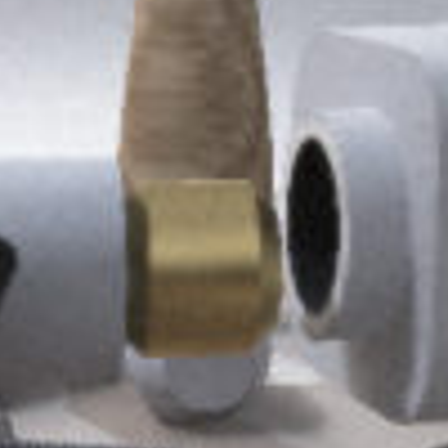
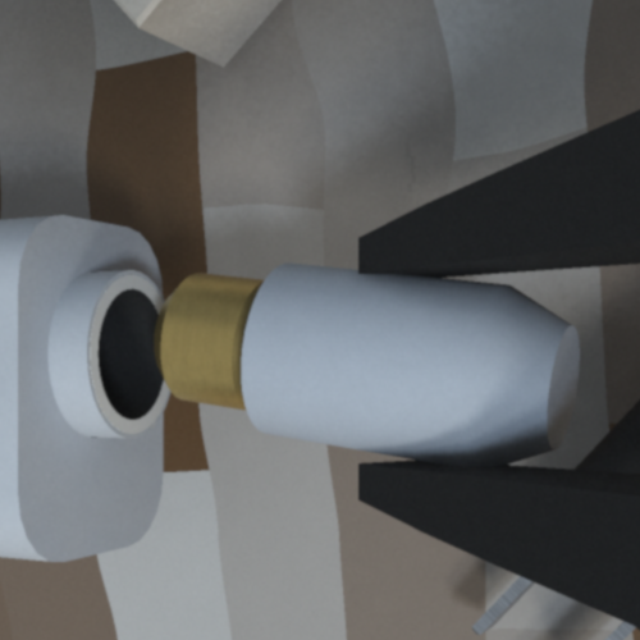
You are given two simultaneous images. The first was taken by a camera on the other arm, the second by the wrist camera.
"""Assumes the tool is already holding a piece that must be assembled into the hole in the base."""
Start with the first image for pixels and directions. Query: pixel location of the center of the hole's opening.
[312, 226]
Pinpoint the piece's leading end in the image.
[272, 267]
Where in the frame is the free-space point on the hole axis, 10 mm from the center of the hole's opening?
[204, 231]
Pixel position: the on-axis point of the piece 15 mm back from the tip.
[103, 271]
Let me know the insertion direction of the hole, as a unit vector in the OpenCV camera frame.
[0.99, -0.07, 0.15]
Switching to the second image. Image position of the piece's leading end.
[177, 334]
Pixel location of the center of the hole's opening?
[133, 354]
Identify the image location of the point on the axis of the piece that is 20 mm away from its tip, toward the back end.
[328, 355]
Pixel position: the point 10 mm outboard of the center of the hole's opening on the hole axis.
[206, 353]
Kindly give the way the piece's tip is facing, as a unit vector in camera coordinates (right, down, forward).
[-0.86, -0.13, 0.49]
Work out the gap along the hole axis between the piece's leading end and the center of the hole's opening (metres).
0.0044
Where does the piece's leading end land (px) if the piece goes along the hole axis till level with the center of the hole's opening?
[146, 335]
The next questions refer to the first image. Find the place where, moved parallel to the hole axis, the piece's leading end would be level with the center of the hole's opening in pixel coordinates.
[319, 265]
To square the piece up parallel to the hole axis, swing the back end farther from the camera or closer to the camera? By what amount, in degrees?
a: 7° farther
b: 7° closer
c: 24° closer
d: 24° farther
b
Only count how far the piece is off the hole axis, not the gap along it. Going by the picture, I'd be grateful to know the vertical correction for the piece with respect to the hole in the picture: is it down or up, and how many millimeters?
Up, 3.4 mm
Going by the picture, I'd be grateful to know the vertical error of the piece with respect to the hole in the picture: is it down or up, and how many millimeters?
Down, 3.4 mm
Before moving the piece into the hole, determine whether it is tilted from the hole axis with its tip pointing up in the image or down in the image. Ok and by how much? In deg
1° down
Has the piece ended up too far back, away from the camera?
No
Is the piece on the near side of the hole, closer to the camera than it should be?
Yes
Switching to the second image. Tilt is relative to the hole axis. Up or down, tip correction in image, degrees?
Down 8°
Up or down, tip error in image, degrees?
Up 8°
